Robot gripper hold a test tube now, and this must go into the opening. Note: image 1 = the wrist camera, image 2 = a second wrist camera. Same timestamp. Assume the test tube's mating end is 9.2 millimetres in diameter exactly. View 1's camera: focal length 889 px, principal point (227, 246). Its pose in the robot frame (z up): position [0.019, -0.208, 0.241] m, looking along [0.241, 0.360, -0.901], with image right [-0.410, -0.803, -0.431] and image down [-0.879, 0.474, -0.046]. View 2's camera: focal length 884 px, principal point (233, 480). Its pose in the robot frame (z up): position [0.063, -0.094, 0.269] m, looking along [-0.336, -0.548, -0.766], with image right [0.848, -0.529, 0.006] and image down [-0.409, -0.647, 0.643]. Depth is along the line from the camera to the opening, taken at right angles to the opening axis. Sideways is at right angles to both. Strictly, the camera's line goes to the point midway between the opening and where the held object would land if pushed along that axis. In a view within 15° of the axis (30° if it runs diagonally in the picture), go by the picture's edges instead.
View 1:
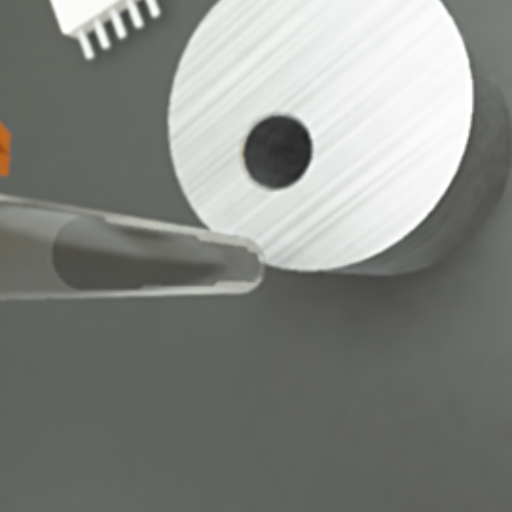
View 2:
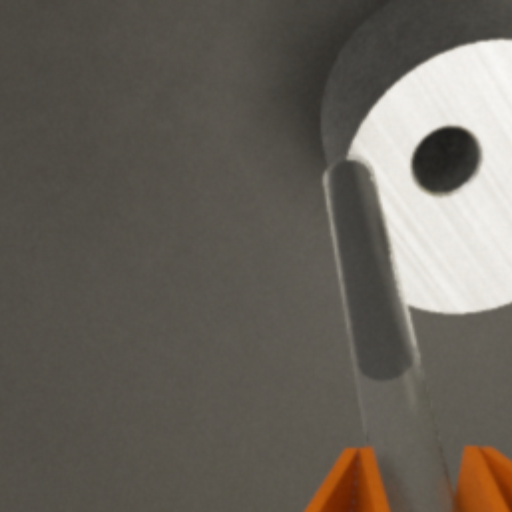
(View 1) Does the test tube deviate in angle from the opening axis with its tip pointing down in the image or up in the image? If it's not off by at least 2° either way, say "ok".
ok

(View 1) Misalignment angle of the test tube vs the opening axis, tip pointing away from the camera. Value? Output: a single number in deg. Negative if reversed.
6

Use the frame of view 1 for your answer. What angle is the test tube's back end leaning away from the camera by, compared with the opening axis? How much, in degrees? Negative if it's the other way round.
-6
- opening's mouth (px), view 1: (275, 151)
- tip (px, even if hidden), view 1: (239, 264)
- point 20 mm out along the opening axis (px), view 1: (223, 132)
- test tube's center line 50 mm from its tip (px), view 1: (93, 253)
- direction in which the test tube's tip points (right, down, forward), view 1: [0.32, 0.04, 0.94]
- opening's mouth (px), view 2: (446, 162)
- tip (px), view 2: (348, 176)
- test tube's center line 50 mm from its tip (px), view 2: (383, 350)
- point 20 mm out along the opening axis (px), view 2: (468, 205)
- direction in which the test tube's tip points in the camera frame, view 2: [-0.01, -0.73, 0.69]
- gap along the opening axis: 8.9 mm
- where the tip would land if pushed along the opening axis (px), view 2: (343, 157)
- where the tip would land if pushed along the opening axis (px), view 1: (261, 266)
